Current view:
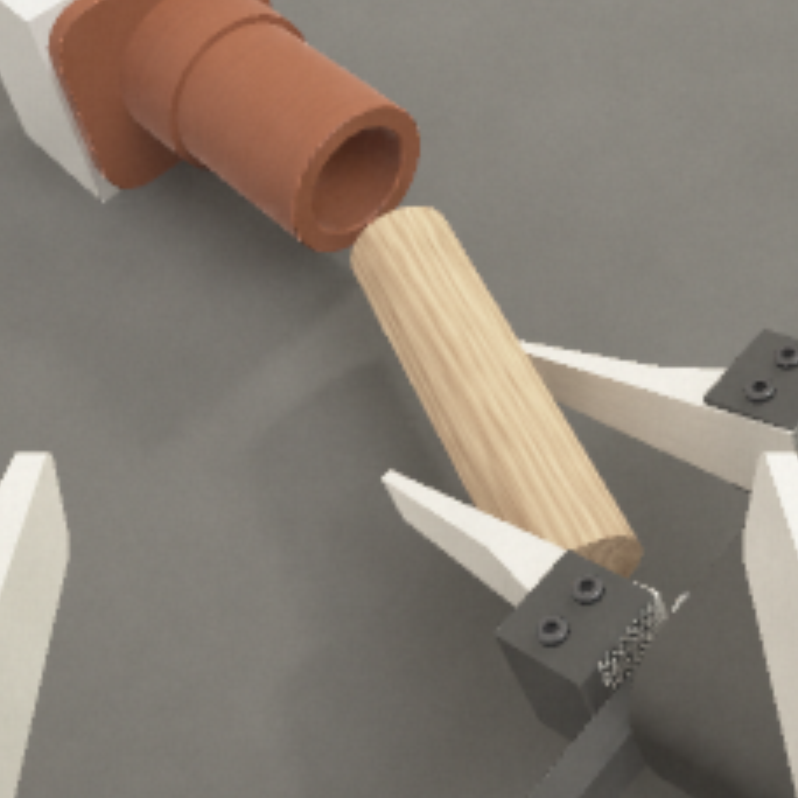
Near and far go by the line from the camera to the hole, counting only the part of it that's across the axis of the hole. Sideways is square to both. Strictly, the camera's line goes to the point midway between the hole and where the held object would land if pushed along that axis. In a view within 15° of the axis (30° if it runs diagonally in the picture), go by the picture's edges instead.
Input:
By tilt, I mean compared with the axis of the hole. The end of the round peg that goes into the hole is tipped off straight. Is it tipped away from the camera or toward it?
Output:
away
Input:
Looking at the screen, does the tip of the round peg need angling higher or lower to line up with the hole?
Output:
Lower
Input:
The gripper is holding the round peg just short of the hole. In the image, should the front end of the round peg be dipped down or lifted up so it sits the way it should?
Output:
down
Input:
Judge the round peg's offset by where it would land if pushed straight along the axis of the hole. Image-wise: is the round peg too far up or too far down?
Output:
Too far down
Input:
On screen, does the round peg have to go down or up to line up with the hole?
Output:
Up
